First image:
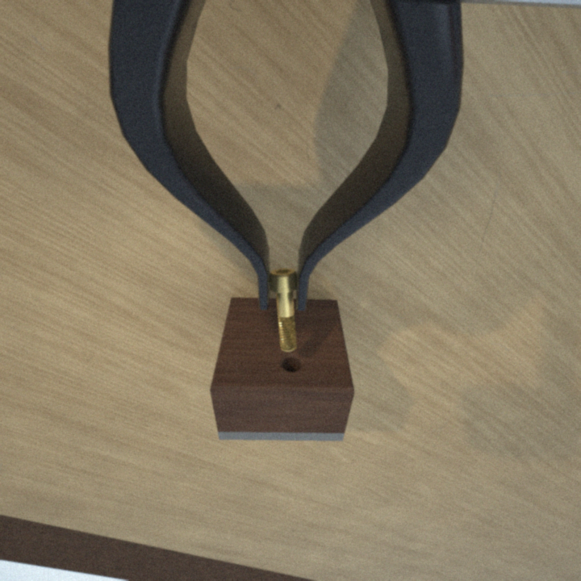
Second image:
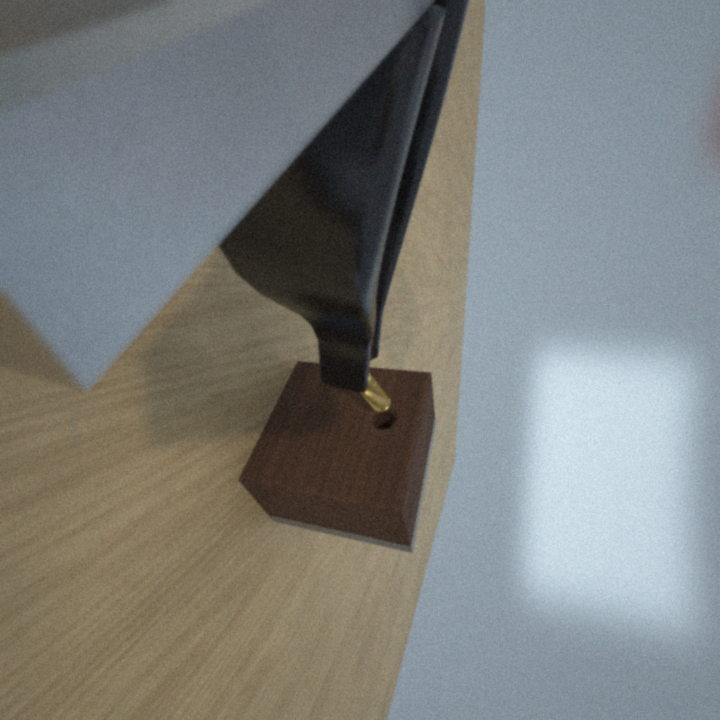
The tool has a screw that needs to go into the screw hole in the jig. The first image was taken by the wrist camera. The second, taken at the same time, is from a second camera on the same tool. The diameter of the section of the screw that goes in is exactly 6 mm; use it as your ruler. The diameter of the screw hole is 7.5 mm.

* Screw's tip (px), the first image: (288, 347)
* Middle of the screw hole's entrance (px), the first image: (292, 362)
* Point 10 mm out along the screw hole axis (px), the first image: (292, 344)
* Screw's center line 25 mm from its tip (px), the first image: (283, 282)
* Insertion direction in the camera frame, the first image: [-0.04, 0.79, 0.61]
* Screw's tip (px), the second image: (382, 404)
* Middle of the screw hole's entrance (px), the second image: (382, 418)
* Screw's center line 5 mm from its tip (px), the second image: (375, 395)
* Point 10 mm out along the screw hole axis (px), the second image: (378, 399)
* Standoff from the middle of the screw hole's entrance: 10.1 mm
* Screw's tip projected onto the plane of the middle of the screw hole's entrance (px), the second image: (386, 422)
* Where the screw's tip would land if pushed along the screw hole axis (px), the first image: (287, 365)
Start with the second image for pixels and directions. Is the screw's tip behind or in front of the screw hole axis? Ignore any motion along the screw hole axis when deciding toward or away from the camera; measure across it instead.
In front
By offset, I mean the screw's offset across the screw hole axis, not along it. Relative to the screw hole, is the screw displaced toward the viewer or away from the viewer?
Toward the viewer
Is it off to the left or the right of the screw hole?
right
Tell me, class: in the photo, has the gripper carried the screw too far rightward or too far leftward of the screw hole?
It has carried it too far rightward.
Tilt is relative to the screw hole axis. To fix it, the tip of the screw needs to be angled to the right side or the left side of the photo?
It needs to be angled to the left side.
